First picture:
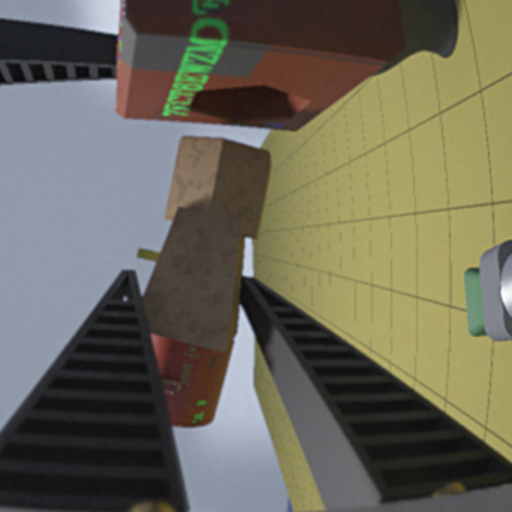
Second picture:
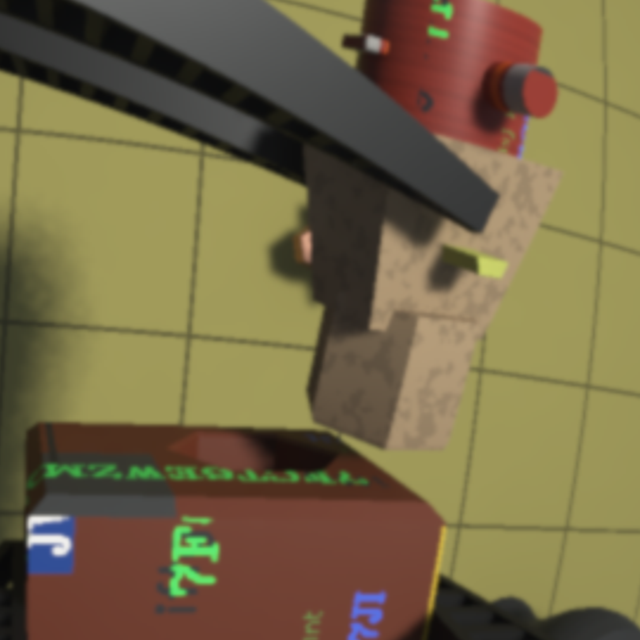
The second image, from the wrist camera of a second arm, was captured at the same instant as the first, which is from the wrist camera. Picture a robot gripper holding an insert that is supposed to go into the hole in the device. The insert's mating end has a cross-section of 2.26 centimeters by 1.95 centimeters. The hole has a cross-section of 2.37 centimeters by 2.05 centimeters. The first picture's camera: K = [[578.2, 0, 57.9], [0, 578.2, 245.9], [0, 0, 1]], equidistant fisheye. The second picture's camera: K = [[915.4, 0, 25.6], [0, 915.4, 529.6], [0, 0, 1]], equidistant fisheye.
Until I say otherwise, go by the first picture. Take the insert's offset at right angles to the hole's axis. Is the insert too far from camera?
Yes
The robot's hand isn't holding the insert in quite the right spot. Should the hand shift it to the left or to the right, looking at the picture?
It should shift it to the right.
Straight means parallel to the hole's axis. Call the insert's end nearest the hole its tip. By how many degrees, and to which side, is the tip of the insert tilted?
10° to the right
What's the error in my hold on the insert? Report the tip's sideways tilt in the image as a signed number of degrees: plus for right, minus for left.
10°
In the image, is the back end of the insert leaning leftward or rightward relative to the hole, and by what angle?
Leftward, 10°
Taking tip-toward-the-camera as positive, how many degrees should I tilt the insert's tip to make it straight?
-3 degrees
